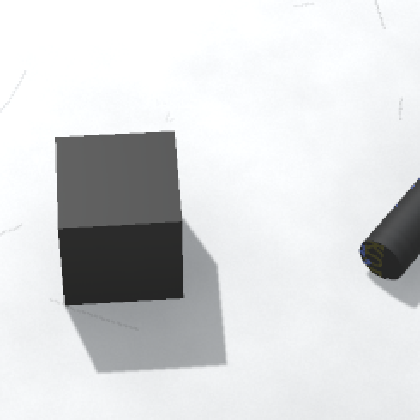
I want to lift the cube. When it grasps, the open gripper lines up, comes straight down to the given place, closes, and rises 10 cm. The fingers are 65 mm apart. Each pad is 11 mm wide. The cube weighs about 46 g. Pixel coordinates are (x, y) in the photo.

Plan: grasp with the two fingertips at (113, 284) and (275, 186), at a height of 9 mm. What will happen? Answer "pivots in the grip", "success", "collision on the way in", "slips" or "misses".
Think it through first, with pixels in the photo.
Way in: a finger hits the cube at (108, 226).
Answer: collision on the way in
